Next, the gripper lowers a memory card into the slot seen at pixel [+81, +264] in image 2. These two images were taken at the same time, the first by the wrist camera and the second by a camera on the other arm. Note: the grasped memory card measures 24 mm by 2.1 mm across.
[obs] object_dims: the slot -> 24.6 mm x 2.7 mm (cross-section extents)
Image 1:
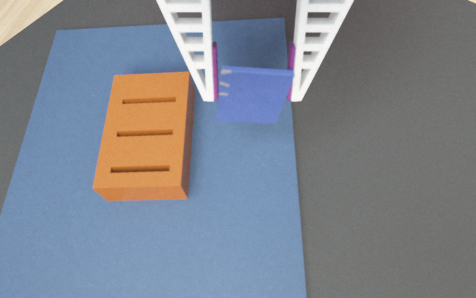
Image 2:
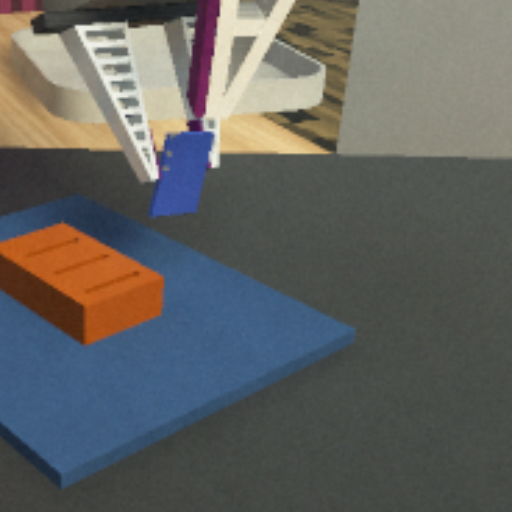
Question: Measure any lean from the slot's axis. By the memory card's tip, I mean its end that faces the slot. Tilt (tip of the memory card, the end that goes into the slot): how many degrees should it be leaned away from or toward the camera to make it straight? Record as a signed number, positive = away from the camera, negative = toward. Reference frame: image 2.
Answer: 6°
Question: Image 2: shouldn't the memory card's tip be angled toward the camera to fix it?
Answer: no
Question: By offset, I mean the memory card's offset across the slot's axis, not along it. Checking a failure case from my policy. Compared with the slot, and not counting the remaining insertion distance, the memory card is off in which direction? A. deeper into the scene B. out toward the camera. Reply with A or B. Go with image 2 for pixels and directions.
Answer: A
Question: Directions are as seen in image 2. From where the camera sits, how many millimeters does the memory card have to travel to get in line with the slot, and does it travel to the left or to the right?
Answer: 32.5 mm, to the left
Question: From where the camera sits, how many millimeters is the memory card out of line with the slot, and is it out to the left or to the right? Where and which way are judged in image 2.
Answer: 32.5 mm, to the right
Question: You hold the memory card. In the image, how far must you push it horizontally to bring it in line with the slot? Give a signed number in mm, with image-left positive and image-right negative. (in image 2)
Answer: +32.5 mm
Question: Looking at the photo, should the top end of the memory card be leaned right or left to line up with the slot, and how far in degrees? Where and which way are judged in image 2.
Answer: Left, 9°
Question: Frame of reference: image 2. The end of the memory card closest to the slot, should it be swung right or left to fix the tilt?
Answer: It should be swung right.
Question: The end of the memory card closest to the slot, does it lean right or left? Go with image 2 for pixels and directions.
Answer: It leans left.
